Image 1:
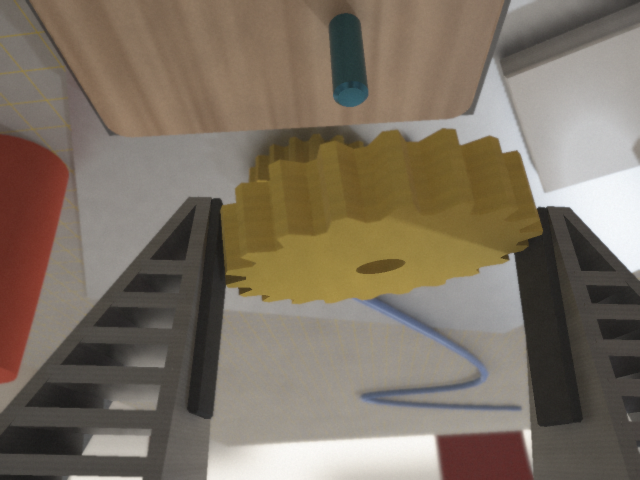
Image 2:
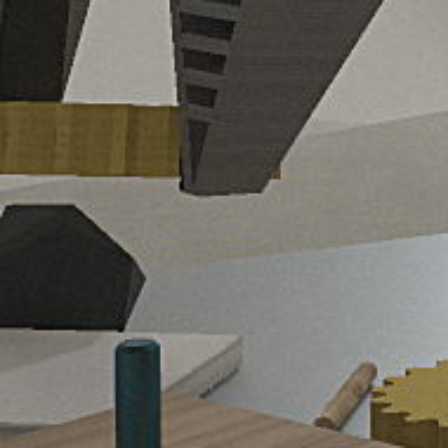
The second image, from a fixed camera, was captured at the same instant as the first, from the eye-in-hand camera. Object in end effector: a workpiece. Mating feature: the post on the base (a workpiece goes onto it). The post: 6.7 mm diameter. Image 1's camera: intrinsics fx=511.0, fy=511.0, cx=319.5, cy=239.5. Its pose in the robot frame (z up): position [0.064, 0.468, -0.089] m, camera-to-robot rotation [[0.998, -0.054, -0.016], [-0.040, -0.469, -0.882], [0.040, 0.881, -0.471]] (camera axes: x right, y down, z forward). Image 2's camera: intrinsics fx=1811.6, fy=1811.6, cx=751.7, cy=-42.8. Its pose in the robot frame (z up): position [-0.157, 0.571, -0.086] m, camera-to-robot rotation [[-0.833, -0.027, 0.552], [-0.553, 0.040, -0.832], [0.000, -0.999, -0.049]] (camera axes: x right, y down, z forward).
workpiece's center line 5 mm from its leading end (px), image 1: (375,237)
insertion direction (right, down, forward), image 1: [-0.04, -0.88, 0.47]
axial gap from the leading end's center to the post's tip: 25.4 mm
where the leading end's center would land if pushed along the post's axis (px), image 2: (120,343)
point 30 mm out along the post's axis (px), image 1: (364,240)

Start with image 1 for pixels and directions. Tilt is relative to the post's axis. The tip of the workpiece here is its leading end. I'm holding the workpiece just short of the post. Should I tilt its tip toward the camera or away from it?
Away from the camera.

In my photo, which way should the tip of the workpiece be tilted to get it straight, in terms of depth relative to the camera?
Away from the camera
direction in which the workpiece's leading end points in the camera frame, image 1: [-0.13, -0.94, 0.32]

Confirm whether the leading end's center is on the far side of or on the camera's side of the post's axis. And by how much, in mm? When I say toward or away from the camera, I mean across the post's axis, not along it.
1.9 mm to the camera's side

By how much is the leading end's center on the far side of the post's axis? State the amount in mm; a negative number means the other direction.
-1.9
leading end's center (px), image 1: (370,208)
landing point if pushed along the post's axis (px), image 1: (358,89)
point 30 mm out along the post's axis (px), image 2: (134,144)
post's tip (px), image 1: (351,97)
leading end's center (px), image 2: (117,175)
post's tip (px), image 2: (137,342)
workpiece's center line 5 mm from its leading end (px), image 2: (120,142)

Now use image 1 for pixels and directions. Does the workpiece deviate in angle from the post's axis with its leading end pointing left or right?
left

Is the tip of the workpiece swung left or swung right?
It's swung left.

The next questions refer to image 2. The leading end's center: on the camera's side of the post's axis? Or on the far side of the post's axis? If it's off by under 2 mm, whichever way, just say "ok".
ok
